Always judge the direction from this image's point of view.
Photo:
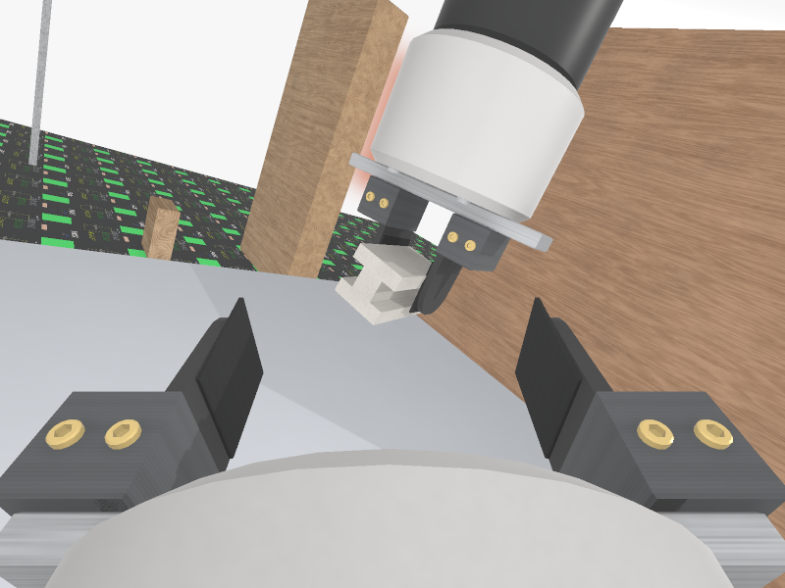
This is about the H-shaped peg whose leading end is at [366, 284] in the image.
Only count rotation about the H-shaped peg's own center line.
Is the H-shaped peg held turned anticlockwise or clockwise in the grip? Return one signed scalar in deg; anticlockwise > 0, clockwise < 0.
-9
